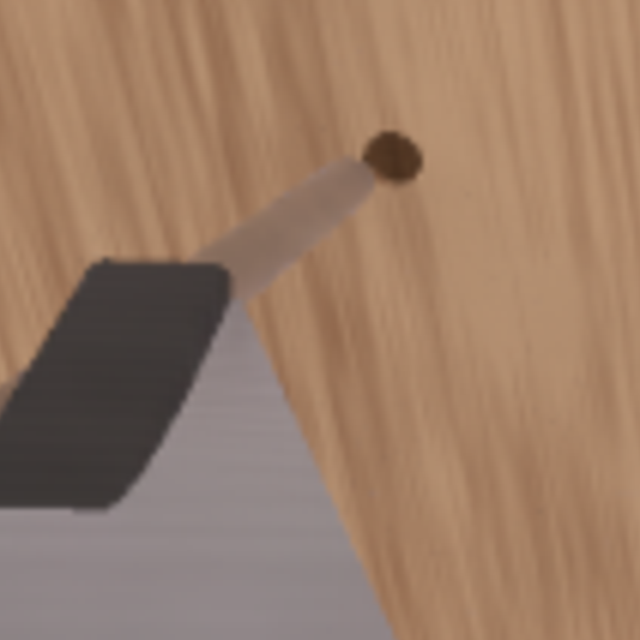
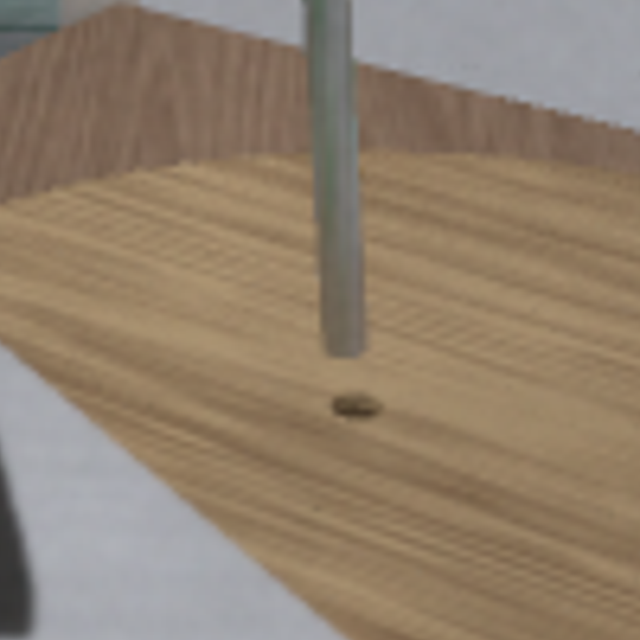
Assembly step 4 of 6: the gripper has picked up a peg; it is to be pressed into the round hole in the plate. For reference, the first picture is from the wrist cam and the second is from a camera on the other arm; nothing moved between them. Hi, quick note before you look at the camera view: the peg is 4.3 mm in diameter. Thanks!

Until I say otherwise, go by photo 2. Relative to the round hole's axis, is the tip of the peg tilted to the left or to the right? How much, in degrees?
6 deg right
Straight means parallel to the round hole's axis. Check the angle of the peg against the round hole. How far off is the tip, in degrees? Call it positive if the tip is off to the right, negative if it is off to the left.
+6°
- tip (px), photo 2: (345,349)
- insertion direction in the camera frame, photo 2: [0.00, 0.91, 0.41]
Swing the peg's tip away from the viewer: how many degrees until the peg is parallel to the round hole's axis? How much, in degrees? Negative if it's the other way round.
6
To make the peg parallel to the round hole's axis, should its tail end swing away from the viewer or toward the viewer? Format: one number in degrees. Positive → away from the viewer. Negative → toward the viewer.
-6
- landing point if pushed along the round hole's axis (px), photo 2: (341,413)
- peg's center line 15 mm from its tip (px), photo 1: (298,220)
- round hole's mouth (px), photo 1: (392,159)
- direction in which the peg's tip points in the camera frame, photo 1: [0.00, -0.22, 0.97]
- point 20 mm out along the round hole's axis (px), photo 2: (369,216)
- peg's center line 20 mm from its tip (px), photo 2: (334,146)
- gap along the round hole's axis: 6.8 mm
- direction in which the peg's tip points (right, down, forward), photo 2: [0.09, 0.95, 0.31]
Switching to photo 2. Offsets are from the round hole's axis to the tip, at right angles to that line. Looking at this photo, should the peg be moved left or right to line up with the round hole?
It should be moved right.
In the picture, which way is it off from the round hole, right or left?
left
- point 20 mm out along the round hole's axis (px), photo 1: (332,243)
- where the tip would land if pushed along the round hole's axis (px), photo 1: (367,156)
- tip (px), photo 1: (348,182)
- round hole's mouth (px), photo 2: (357,406)
